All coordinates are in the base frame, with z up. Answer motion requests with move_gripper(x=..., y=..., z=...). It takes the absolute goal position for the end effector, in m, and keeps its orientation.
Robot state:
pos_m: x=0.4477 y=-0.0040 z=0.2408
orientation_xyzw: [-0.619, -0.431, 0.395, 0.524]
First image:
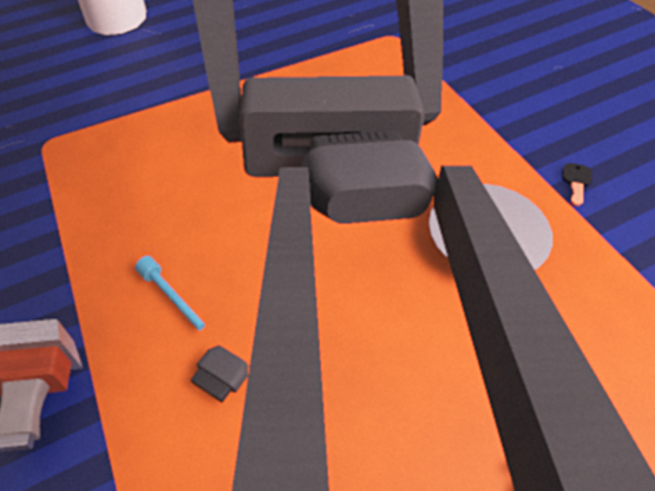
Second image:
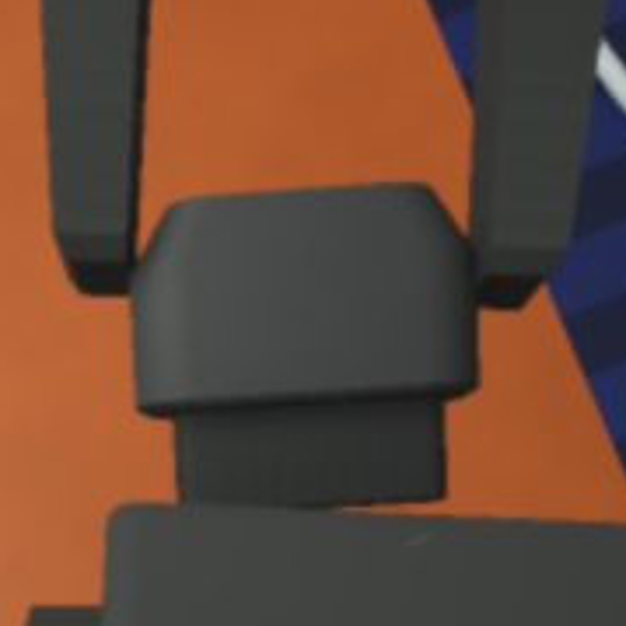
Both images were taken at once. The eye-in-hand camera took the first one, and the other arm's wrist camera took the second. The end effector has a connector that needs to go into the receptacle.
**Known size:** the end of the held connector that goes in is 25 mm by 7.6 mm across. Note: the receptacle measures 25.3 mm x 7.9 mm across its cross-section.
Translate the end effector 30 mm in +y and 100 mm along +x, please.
move_gripper(x=0.5477, y=0.0260, z=0.2408)
